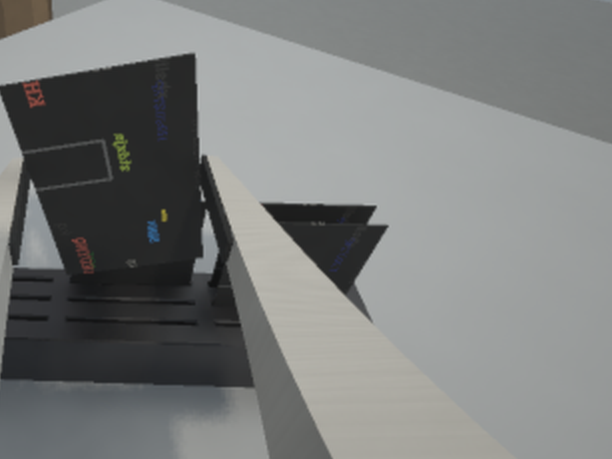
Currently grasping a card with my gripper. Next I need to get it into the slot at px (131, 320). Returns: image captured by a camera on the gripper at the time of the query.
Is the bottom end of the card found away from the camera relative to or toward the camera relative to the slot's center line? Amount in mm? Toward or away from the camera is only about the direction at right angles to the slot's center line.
6.9 mm away
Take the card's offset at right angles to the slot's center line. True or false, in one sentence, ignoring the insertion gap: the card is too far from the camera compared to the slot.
True, it is too far from the camera.
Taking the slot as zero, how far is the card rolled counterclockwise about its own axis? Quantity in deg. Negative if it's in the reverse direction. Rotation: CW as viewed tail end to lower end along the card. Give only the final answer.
+3
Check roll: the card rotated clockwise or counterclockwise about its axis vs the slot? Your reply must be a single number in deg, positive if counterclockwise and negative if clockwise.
+3
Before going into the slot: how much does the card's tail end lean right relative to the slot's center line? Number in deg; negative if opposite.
-10
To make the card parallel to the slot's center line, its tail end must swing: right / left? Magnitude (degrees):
10° right
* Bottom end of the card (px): (134, 266)
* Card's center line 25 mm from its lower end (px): (125, 223)
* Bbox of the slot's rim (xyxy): [68, 317, 194, 324]
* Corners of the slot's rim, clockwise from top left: (68, 317), (193, 321), (194, 324), (68, 320)
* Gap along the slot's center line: 27.9 mm
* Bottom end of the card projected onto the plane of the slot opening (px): (130, 306)
